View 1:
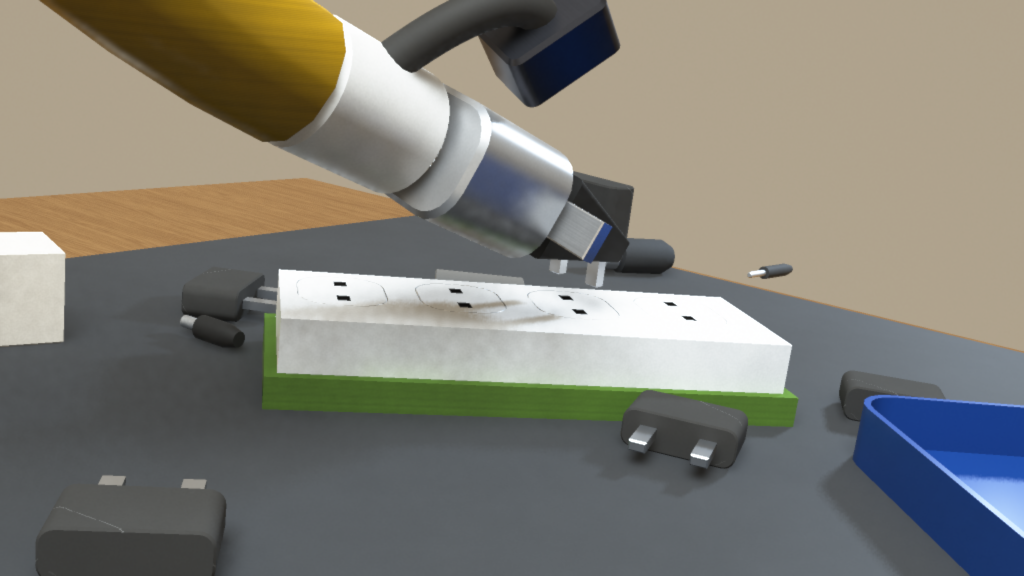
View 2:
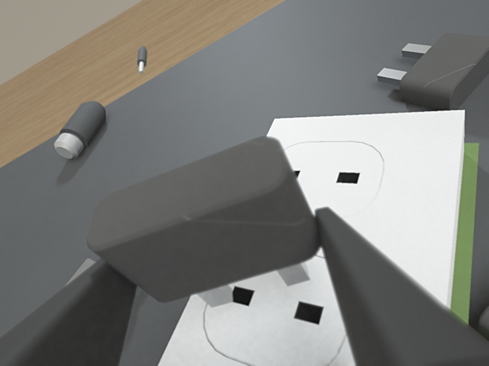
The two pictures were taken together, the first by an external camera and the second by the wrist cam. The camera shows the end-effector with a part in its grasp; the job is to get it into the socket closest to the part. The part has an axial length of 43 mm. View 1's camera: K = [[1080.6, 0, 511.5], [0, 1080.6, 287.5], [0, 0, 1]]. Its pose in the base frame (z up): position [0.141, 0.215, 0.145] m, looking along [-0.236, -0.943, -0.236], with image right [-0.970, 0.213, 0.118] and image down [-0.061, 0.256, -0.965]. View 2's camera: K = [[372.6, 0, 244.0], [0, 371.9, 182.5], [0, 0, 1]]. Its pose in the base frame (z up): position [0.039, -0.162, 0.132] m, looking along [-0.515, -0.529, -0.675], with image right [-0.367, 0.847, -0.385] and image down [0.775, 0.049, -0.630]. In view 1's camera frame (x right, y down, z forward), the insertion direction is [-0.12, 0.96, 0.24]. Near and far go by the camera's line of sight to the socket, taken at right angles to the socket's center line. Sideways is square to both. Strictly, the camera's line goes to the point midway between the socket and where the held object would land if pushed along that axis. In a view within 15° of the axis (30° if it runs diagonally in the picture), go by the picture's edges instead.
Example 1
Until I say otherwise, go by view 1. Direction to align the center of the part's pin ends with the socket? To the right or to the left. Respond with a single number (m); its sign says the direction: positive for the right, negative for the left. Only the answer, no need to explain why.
+0.0004
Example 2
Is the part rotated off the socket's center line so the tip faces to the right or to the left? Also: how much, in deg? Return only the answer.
0°
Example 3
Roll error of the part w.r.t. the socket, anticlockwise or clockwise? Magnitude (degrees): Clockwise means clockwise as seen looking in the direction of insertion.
29° anticlockwise
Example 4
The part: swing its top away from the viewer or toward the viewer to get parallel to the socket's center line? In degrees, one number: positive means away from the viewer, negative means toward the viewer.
0
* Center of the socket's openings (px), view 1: [572, 304]
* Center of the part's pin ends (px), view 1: [575, 279]
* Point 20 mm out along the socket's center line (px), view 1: [578, 258]
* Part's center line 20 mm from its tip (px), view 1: [581, 232]
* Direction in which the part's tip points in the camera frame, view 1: [-0.12, 0.96, 0.24]
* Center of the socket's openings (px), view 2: [273, 303]
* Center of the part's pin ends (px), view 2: [259, 288]
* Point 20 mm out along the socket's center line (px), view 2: [247, 271]
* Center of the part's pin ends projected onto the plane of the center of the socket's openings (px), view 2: [273, 305]
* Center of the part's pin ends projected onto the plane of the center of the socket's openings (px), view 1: [571, 304]
